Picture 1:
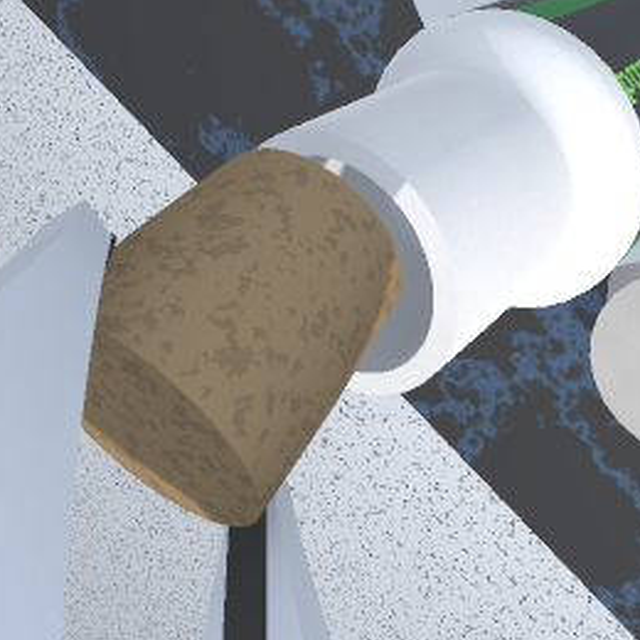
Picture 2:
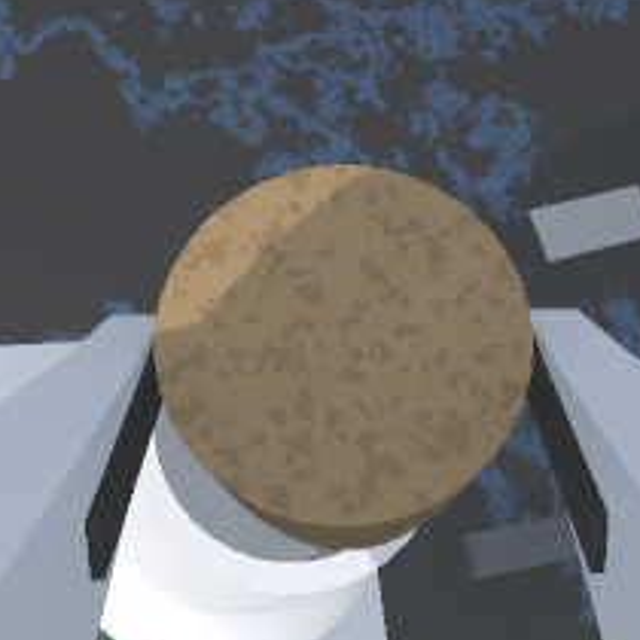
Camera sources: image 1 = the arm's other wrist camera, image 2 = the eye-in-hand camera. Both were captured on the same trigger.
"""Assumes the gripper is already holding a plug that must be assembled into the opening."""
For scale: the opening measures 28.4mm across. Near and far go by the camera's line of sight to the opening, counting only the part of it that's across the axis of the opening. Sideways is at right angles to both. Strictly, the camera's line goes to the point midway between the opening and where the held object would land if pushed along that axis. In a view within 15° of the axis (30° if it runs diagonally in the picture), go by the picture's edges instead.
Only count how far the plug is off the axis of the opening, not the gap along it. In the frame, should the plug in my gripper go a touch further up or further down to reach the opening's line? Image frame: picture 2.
up
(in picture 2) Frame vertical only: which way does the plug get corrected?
Toward the top
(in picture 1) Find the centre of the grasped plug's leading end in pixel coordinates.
(305, 240)
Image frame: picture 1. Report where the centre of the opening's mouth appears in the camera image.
(333, 268)
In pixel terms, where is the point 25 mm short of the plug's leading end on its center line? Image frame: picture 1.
(168, 392)
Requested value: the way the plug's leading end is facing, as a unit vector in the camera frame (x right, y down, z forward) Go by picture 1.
[0.57, -0.63, 0.53]
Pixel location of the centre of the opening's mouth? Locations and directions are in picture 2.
(289, 424)
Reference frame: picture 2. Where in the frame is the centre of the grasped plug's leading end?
(344, 425)
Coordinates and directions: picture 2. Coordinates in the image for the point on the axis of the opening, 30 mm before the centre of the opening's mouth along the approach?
(371, 344)
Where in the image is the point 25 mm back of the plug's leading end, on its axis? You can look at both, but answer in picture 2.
(343, 353)
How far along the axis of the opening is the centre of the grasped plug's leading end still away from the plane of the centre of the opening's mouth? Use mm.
3.6 mm
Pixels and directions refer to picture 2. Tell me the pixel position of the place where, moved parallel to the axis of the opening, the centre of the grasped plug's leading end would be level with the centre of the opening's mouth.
(335, 432)
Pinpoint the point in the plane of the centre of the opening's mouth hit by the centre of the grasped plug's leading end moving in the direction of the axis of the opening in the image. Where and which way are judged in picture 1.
(325, 229)
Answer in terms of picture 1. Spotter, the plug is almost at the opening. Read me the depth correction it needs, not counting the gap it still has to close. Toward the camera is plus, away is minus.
-2.3 mm
